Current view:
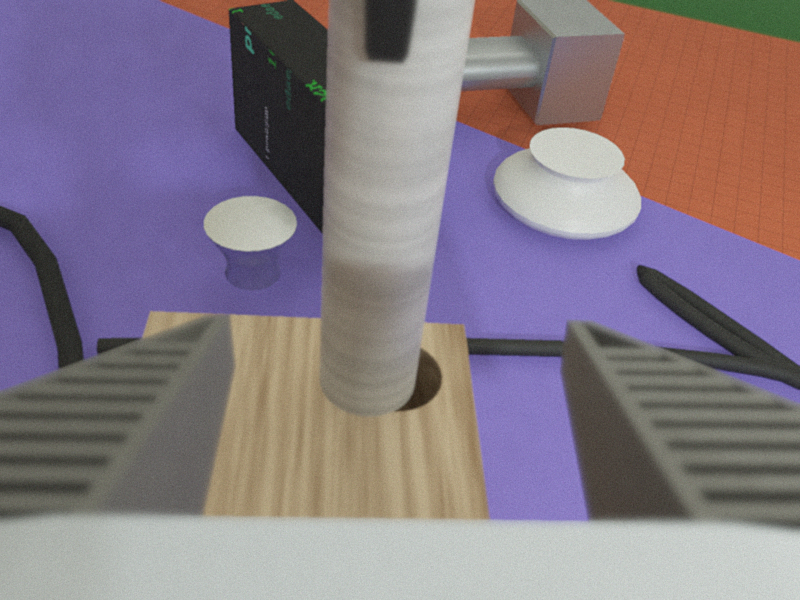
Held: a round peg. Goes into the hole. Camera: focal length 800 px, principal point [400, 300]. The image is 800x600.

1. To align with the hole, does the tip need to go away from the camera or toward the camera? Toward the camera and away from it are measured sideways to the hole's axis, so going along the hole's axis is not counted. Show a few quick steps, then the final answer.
Tip at [367, 378], hole at [394, 374]
Gap along the axis ≈ 0.6 mm
Pushed straight in, it lands at [367, 380]
Its miss has a component of 8.9 px toward the camera
Scale that way ≈ 3.45 px/mm
Offset = 8.9 / 3.45 = 2.6 mm
Answer: Away
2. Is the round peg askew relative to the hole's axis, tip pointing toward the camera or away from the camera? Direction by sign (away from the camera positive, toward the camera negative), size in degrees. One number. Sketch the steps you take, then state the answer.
Tip at [367, 378]
50 mm back along its center line: [384, 187]
If it were straight, that would be at [384, 179]
The difference has a component of 8.1 px toward the camera
At about 3.29 px/mm, that's 8.1 / 3.29 = 2.5 mm
Its top leans asin(2.5 / 50) = 3° that way, so its tip points away from the camera
Answer: 3
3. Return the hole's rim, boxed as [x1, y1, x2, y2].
[345, 340, 442, 411]
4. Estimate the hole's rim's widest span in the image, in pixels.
97 px
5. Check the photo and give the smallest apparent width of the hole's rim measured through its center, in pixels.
71 px
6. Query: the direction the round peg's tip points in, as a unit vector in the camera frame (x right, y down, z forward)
[-0.09, 0.71, 0.70]
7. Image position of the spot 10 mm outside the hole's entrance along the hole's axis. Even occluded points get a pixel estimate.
[397, 341]
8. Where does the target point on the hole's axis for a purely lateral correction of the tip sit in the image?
[394, 372]
